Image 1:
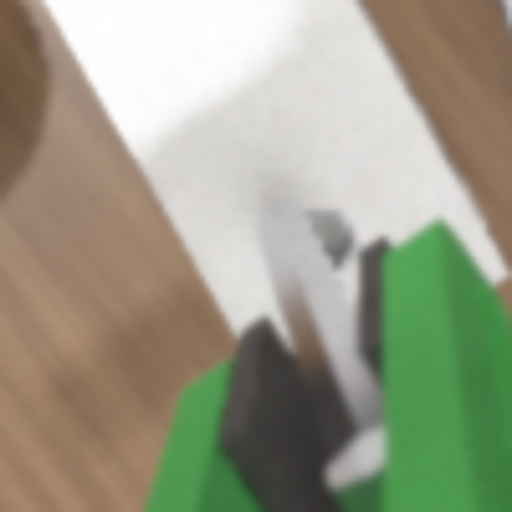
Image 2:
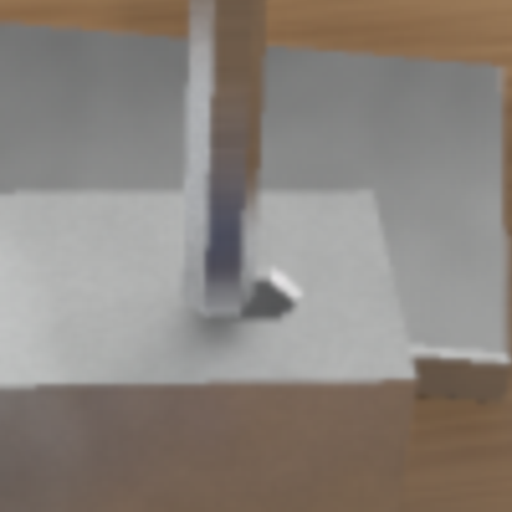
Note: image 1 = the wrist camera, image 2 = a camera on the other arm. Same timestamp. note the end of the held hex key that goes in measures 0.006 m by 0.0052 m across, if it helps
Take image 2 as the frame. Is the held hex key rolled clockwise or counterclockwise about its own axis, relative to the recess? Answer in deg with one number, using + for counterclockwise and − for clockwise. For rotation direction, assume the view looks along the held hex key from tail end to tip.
1
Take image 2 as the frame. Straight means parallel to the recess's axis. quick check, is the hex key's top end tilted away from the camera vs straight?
yes
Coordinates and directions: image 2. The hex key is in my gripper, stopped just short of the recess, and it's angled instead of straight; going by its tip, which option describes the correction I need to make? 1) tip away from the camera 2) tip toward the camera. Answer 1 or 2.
1
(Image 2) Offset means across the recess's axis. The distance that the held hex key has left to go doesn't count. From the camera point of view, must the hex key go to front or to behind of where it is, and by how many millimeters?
To behind, 2.7 mm
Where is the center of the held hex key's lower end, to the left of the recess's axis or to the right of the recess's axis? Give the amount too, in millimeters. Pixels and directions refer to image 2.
3.1 mm left
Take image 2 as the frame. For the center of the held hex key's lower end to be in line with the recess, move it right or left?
right
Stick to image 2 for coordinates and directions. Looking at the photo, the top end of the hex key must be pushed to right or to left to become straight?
right
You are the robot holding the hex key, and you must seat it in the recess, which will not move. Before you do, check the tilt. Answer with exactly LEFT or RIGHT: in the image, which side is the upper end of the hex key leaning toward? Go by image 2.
LEFT
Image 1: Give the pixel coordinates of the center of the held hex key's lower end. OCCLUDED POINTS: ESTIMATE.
(284,229)
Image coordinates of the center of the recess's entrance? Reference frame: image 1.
(321,245)
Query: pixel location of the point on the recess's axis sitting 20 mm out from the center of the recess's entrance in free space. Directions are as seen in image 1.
(329,310)
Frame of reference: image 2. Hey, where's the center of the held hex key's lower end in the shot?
(218,300)
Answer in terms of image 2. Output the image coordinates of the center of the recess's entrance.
(255,294)
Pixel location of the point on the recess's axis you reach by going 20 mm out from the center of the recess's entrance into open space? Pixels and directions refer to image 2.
(273,92)
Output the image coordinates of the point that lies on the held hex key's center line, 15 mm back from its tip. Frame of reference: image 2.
(223,140)
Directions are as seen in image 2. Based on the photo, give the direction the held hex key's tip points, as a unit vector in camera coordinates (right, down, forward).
[-0.03, 0.80, 0.60]
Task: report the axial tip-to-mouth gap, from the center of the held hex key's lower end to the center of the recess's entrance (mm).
1.1
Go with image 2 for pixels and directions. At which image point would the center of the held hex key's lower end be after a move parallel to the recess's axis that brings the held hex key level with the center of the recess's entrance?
(217,311)
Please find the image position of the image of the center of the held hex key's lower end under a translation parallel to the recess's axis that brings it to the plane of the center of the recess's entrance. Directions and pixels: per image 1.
(284,226)
